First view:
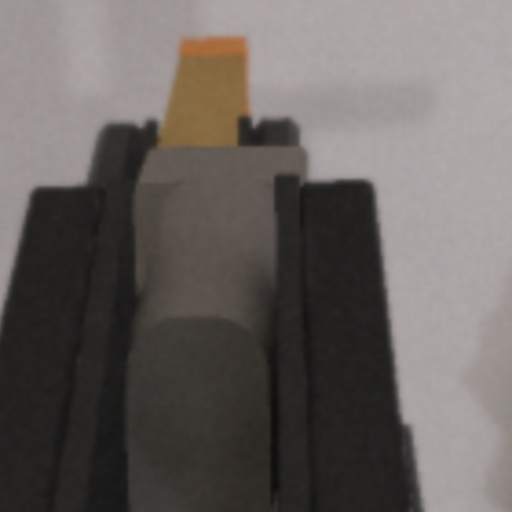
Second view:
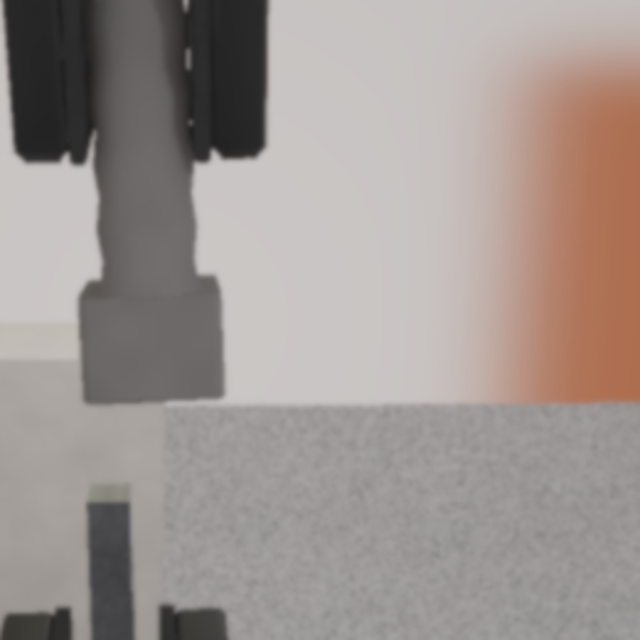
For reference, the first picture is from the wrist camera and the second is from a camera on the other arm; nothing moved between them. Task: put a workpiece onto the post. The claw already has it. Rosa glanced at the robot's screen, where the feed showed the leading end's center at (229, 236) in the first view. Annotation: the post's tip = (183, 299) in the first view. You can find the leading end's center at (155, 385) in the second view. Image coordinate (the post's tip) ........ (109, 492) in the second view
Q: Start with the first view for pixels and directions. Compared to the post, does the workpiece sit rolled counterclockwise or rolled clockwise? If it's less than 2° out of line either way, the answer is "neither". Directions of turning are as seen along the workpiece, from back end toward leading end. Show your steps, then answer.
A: Across its leading end, its midline runs from (148, 237) to (310, 235)
Matched to the post, that would run from (148, 238) to (310, 234)
So it's rolled about 1° clockwise
Answer: neither

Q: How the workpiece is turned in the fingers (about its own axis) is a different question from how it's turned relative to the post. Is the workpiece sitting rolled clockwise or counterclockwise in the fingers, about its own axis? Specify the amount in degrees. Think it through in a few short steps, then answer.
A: Across its leading end, its midline runs from (148, 237) to (310, 235)
Square in the fingers, that would run from (148, 237) to (310, 235)
So it's rolled about 0°
Answer: 0°

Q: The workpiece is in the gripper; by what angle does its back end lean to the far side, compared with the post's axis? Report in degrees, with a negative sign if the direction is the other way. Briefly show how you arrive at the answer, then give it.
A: If it were straight, the workpiece would be seen about 18° from end-on
It's seen about 19° from end-on
Its back end leans 19 - 18 = 1° to the far side, so its leading end points to the near side
Answer: 1

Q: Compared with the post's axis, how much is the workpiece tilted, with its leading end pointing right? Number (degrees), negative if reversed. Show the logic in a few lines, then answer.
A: Leading end at (229, 236)
30 mm back along its center line: (203, 400)
If it were straight, that would be at (216, 399)
The difference has a component of 12.4 px left
At about 16.6 px/mm, that's 12.4 / 16.6 = 0.7 mm
Its back end leans asin(0.7 / 30) = 1° that way, so its leading end points right
Answer: 1

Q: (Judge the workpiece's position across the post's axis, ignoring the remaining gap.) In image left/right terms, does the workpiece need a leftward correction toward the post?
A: Yes

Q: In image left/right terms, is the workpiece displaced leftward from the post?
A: No

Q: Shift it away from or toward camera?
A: Away

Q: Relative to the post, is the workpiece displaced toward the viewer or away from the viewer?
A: Toward the viewer
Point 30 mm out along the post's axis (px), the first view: (159, 468)
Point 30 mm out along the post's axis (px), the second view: (99, 147)
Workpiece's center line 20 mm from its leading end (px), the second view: (144, 170)
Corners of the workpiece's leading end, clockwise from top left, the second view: (93, 373), (219, 367), (226, 400), (82, 406)
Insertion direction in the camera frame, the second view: [0.02, 0.99, 0.15]
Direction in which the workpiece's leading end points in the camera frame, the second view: [0.05, 0.99, 0.16]
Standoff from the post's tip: 7.8 mm
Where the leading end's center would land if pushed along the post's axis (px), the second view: (157, 466)
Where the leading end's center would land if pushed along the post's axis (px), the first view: (231, 205)
